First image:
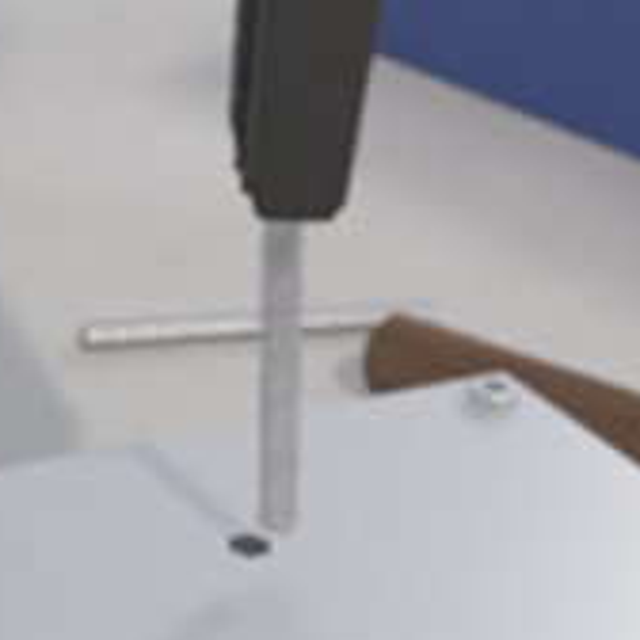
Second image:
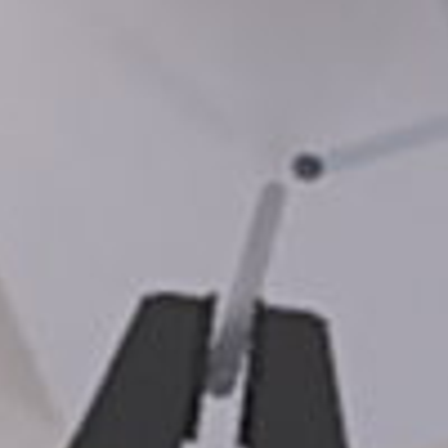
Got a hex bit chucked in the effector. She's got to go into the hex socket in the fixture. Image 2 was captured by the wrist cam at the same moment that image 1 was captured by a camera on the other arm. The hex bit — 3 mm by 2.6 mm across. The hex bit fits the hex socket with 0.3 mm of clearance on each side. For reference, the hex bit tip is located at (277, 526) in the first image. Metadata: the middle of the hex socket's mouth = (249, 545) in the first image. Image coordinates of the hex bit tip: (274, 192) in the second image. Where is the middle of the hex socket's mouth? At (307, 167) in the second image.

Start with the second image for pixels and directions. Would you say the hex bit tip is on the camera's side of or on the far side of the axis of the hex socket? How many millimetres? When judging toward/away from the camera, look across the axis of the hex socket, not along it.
far side, 1.5 mm
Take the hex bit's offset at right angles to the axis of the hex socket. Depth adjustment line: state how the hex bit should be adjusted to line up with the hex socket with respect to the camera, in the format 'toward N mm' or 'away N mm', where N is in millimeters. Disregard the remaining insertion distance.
toward 1.5 mm
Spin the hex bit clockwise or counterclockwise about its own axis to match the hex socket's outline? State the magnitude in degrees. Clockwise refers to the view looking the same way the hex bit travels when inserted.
Hard to tell from this view: probably between 5 degrees clockwise and 33 degrees counterclockwise. A closer look or another angle would help.
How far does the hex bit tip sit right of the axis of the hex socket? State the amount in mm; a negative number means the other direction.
-3.1
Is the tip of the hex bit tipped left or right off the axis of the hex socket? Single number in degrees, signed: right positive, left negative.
3
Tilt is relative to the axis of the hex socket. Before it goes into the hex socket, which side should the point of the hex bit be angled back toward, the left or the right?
It should be angled back toward the left.
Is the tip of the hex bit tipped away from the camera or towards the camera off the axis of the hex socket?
away
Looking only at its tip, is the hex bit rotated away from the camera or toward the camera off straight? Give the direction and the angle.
Away from the camera, 4°
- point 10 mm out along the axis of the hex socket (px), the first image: (259, 435)
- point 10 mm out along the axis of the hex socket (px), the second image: (302, 213)
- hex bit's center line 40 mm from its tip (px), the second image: (220, 383)
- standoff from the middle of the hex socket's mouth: 3.7 mm
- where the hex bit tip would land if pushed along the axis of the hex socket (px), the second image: (276, 176)
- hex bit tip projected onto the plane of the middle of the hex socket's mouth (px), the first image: (273, 567)
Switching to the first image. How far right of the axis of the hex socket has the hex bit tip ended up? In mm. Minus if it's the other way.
2.0
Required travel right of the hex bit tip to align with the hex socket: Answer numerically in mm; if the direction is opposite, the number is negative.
-2.0
